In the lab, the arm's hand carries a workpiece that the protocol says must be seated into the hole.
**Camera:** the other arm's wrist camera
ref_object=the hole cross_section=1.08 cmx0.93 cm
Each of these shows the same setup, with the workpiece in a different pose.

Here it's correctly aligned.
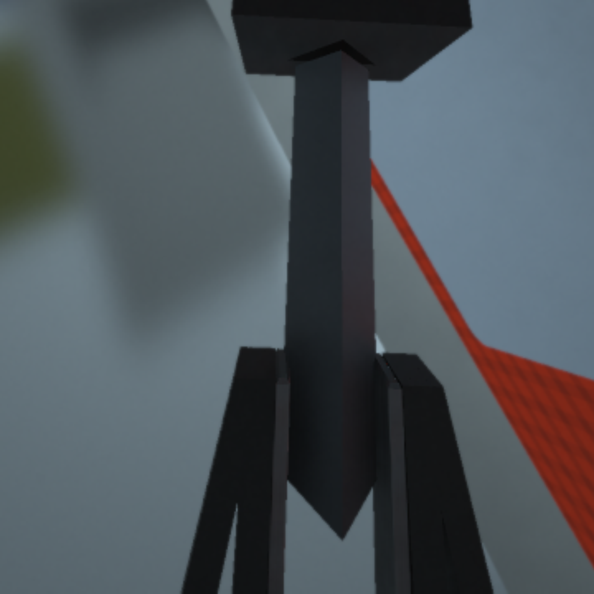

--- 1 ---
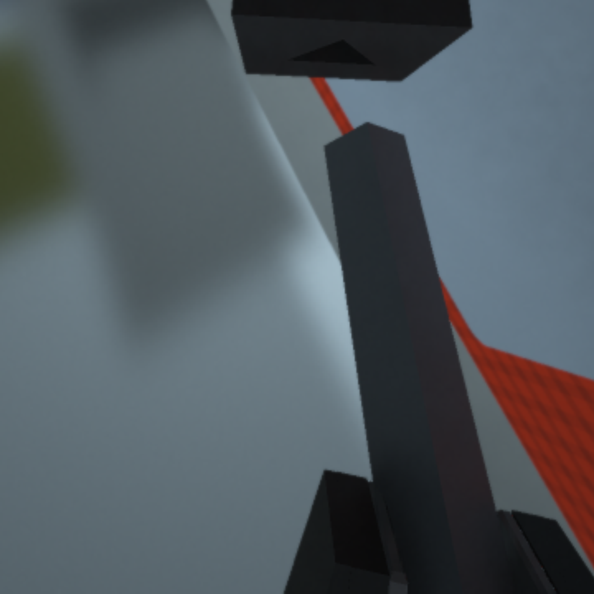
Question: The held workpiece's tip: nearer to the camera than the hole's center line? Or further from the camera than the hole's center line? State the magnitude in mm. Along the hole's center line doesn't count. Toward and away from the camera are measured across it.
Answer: 1.3 mm nearer
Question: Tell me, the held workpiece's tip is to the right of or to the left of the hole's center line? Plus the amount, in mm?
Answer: 3.2 mm right
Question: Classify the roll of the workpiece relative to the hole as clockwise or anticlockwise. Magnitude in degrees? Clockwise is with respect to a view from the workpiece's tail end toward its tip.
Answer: 8° anticlockwise
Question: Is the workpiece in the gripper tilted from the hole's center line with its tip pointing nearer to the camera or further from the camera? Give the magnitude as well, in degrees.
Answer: 8° further
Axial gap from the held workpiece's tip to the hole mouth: 8.7 mm
